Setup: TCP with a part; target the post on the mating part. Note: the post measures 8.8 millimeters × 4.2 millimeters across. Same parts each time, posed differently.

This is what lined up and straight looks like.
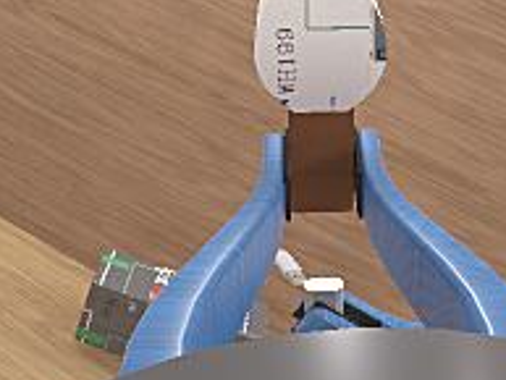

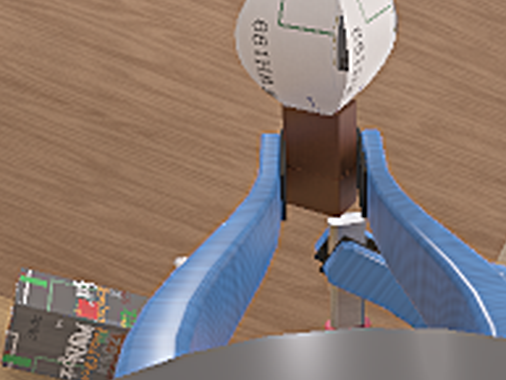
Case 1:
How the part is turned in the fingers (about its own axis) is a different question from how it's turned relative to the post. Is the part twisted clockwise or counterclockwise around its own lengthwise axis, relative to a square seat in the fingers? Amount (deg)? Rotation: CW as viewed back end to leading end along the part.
Clockwise, 31 degrees
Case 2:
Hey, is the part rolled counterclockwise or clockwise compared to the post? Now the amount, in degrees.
Clockwise, 44 degrees
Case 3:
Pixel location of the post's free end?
(347, 218)
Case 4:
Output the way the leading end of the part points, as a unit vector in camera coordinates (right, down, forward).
[0.04, 0.90, 0.43]

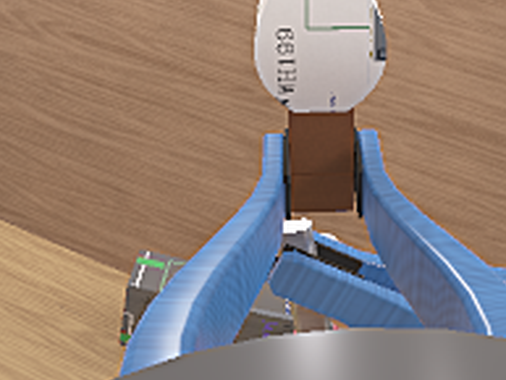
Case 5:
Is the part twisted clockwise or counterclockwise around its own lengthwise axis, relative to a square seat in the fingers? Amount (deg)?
0 degrees
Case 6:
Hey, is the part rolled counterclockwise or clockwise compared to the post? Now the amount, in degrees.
0 degrees
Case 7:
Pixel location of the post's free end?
(290, 226)
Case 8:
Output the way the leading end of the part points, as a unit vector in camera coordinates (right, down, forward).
[0.04, 0.90, 0.43]

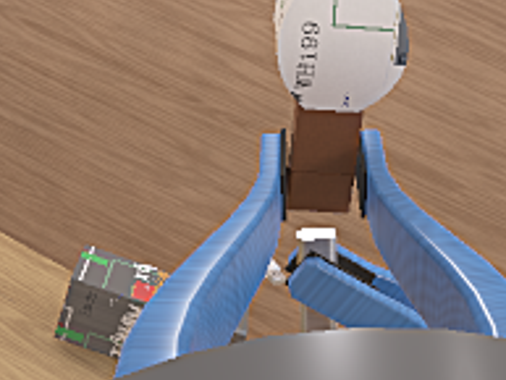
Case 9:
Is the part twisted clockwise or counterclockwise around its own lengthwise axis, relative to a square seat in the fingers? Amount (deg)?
Counterclockwise, 2 degrees
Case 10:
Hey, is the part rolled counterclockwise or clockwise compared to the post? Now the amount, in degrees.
0 degrees
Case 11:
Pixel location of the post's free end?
(316, 233)
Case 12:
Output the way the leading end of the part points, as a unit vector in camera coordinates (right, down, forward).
[-0.09, 0.91, 0.41]

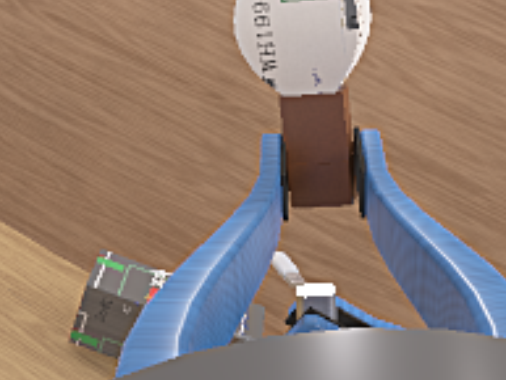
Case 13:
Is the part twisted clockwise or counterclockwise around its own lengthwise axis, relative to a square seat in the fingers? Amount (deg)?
Clockwise, 11 degrees
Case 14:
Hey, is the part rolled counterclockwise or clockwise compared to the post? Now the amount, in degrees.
Clockwise, 11 degrees
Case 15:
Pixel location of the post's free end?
(316, 290)
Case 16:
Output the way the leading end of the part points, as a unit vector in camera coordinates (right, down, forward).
[0.11, 0.98, 0.18]
